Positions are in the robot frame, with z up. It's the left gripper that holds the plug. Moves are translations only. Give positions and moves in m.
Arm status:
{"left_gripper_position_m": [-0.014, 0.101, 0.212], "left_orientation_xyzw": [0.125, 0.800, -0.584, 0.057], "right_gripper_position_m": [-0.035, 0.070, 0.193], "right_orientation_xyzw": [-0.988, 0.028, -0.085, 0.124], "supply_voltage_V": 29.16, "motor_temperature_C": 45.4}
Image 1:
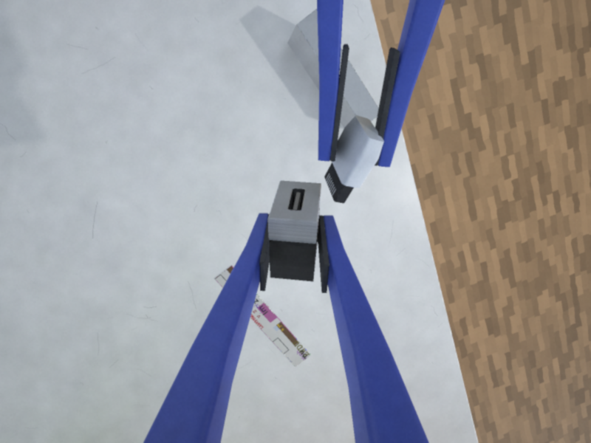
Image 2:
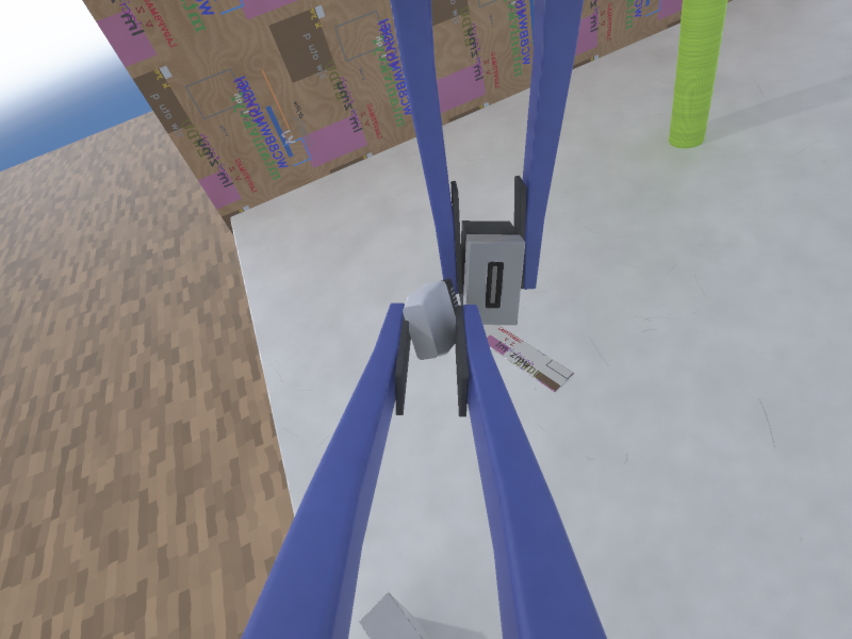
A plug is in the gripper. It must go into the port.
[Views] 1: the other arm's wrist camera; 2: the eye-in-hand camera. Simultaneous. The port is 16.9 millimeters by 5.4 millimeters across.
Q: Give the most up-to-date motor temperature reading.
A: 45.4 C

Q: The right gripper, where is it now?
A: [-0.035, 0.070, 0.193]

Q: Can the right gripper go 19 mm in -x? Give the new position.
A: [-0.054, 0.070, 0.193]
